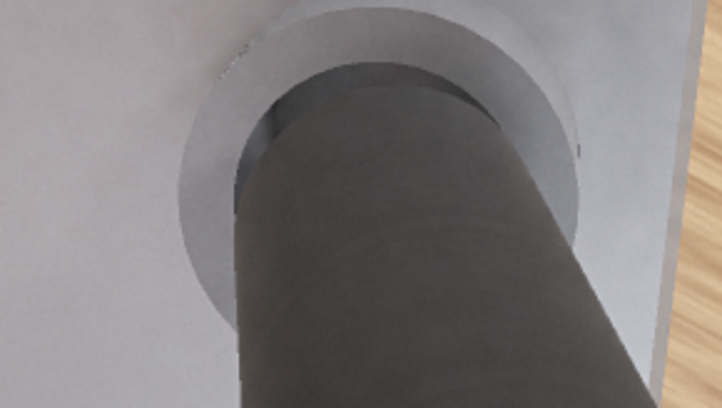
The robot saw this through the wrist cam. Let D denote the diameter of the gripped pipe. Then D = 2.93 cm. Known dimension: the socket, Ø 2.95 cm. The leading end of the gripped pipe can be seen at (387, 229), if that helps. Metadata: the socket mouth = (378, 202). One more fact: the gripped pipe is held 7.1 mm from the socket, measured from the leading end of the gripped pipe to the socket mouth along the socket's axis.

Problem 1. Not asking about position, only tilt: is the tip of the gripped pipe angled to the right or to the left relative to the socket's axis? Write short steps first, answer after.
Tip at (387, 229)
20 mm back along its center line: (415, 327)
If it were straight, that would be at (356, 323)
The difference has a component of 56.9 px to the right
At about 11.85 px/mm, that's 56.9 / 11.85 = 4.8 mm
Its back end leans asin(4.8 / 20) = 14° that way, so its tip points to the left
=> left
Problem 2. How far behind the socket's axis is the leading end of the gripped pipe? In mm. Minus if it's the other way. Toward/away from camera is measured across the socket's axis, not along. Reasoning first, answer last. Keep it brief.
Tip at (387, 229), socket at (378, 202)
Gap along the axis ≈ 7.1 mm
Pushed straight in, it lands at (396, 202)
Its miss has a component of 5.8 px toward the viewer
Scale that way ≈ 9.42 px/mm
Offset = 5.8 / 9.42 = 0.6 mm
=> -0.6
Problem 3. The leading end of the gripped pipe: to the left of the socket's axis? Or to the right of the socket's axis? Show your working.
Tip at (387, 229), socket at (378, 202)
Gap along the axis ≈ 7.1 mm
Pushed straight in, it lands at (396, 202)
Its miss has a component of 17.2 px to the right
Scale that way ≈ 9.82 px/mm
Offset = 17.2 / 9.82 = 1.8 mm
=> right
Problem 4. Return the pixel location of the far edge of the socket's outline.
(333, 331)
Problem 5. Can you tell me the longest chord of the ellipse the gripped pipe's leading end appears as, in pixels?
308 px
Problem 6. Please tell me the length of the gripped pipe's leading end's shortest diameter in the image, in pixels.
276 px
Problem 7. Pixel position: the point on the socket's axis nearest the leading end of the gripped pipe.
(368, 229)
